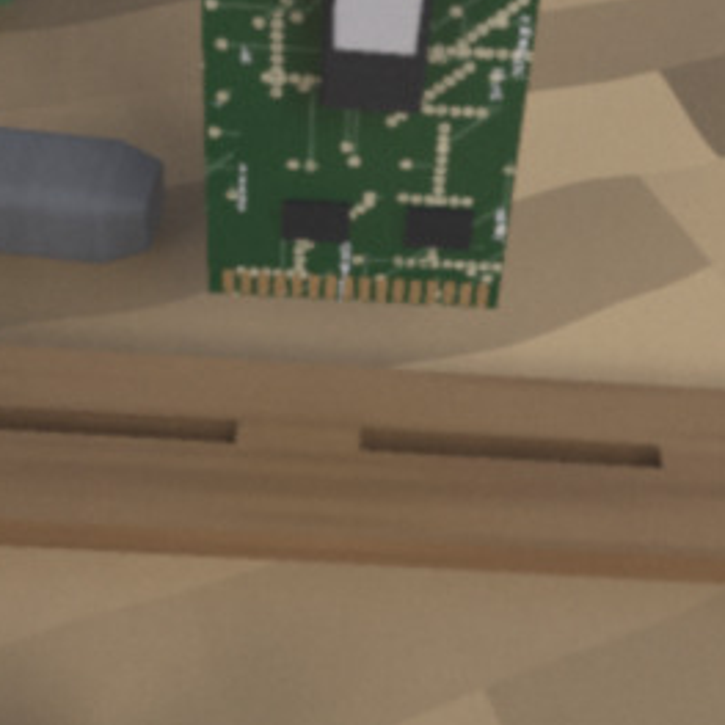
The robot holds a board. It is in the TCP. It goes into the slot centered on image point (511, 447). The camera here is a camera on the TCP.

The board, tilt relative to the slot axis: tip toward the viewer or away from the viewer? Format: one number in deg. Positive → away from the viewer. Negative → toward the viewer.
-5.1

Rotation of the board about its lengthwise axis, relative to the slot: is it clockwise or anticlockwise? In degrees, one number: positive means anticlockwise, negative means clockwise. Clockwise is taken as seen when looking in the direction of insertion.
0.0

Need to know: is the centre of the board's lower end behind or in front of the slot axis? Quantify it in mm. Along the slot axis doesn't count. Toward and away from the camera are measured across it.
behind, 9.6 mm

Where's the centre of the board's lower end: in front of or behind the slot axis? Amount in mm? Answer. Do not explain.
behind, 9.6 mm

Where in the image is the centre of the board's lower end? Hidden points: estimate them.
[353, 297]

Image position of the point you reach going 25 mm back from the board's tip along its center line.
[363, 130]

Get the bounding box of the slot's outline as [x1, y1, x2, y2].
[359, 427, 662, 468]

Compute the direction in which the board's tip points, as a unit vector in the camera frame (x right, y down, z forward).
[-0.08, 0.84, 0.54]

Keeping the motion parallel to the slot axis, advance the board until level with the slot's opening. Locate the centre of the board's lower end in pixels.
[349, 358]
